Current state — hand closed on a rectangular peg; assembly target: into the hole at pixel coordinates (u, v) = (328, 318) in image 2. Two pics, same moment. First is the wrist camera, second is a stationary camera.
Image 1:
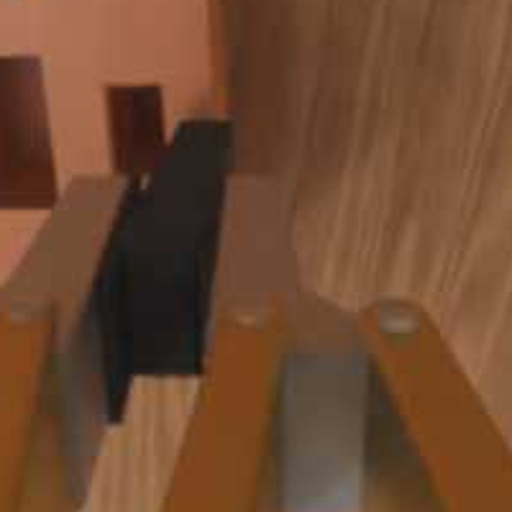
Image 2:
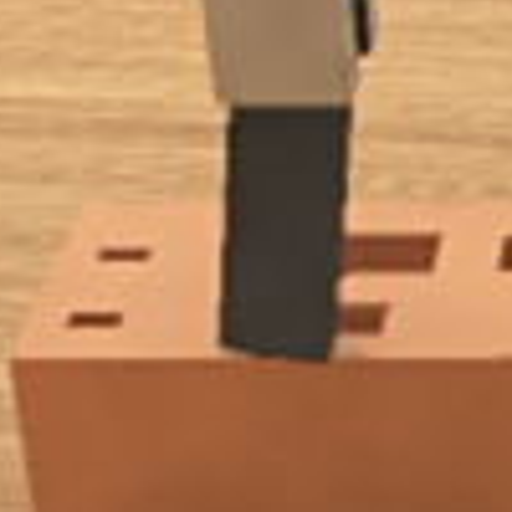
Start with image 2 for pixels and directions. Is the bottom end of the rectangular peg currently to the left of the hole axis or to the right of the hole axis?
Left

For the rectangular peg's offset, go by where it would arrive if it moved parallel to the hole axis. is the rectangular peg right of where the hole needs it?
no

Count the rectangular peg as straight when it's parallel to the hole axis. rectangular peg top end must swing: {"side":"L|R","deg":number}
{"side":"L","deg":9}

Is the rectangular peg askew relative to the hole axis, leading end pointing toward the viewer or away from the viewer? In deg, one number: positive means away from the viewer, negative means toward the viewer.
+2

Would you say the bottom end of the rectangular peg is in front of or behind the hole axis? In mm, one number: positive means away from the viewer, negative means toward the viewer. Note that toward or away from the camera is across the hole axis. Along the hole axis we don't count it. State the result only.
-12.1

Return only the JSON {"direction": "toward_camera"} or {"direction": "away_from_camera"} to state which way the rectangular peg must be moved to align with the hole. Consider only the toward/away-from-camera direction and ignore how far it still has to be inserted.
{"direction": "away_from_camera"}

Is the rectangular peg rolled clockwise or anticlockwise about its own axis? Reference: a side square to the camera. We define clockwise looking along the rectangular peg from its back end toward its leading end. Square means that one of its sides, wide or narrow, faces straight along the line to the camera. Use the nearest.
Clockwise
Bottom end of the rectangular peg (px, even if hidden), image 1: [208, 165]
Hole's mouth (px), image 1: [138, 133]
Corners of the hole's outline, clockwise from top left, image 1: [107, 87], [161, 86], [168, 177], [116, 178]
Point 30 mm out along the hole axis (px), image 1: [115, 195]
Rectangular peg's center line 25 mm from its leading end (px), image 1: [197, 200]
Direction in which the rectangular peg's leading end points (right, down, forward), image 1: [0.03, -0.30, 0.95]
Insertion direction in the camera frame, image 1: [0.02, -0.45, 0.89]
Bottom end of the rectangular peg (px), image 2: [277, 347]
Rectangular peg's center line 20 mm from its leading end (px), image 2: [283, 242]
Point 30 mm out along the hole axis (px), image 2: [311, 161]
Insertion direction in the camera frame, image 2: [0.01, 0.84, 0.54]
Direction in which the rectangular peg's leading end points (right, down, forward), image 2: [-0.14, 0.83, 0.54]
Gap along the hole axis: 1.4 mm
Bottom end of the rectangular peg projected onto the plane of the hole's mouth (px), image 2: [278, 354]
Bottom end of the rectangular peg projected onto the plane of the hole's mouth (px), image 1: [208, 163]

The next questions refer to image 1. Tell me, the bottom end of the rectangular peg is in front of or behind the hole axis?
Behind

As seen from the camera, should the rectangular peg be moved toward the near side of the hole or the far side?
near
